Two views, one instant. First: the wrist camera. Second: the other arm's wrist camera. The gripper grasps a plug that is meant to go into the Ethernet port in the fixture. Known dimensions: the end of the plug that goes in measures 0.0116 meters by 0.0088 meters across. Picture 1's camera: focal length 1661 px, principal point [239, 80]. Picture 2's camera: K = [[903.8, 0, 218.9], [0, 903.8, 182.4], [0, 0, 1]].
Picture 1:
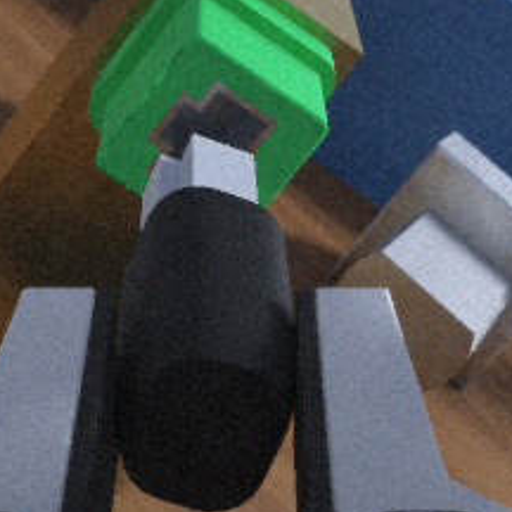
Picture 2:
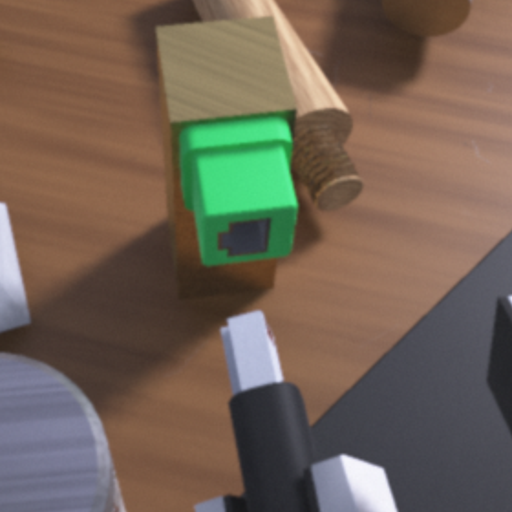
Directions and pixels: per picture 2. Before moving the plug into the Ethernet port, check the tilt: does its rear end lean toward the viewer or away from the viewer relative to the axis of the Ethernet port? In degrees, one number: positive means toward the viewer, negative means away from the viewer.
-1
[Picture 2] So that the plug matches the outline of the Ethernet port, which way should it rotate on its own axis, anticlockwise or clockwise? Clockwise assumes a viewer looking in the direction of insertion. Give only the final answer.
Clockwise
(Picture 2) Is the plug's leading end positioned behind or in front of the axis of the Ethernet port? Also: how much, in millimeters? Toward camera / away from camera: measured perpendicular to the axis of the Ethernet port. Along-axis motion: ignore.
In front, 3 mm
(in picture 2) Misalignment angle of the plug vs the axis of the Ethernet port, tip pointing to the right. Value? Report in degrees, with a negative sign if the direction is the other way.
-1
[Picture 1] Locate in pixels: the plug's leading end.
[201, 191]
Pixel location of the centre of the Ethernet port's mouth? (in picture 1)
[211, 146]
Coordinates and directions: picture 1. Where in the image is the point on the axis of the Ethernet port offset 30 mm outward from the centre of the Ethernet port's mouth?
[212, 267]
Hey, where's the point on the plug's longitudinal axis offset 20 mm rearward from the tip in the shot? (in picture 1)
[203, 288]
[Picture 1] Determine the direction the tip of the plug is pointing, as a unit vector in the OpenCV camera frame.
[-0.03, -0.38, 0.92]
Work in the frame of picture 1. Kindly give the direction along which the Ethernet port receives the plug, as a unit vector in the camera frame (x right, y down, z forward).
[-0.02, -0.36, 0.93]
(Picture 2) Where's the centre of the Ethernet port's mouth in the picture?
[248, 237]
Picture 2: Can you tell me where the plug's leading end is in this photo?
[250, 325]
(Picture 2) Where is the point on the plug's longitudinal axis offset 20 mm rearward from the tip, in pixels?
[271, 424]
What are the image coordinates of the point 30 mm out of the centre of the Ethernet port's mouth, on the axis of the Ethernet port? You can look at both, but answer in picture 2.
[274, 369]
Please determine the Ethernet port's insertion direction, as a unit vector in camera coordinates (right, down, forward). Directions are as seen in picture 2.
[-0.15, -0.81, 0.57]
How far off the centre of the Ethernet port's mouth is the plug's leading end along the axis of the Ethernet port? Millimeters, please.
22 mm
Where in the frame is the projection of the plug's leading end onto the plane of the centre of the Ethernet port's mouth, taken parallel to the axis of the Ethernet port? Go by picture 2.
[233, 232]
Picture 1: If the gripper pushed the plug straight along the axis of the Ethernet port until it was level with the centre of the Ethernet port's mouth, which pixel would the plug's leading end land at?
[202, 111]
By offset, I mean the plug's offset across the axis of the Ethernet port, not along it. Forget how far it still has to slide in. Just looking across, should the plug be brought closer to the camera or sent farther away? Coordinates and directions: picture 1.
farther away
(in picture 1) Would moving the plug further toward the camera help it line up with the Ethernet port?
No
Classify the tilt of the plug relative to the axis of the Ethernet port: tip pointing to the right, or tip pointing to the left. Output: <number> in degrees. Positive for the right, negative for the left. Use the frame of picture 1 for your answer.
-1
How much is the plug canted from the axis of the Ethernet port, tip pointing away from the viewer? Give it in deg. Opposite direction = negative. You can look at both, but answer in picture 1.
-1
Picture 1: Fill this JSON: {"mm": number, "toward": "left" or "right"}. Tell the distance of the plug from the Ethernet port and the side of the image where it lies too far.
{"mm": 1, "toward": "left"}
